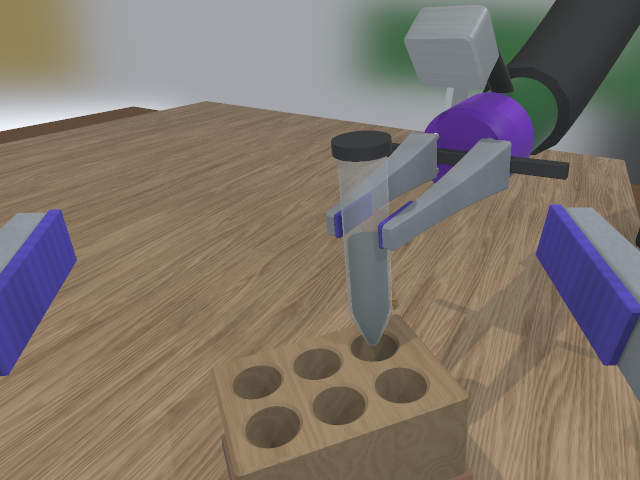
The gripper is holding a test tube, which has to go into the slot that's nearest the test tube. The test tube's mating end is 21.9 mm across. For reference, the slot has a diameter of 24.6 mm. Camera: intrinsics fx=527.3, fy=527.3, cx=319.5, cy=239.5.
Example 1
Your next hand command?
It's lined up and straight, so push it straight in.
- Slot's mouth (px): [373, 344]
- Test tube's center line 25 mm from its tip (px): [370, 303]
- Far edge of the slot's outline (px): [372, 330]
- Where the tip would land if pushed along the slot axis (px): [372, 344]
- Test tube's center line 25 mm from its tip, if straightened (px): [370, 303]
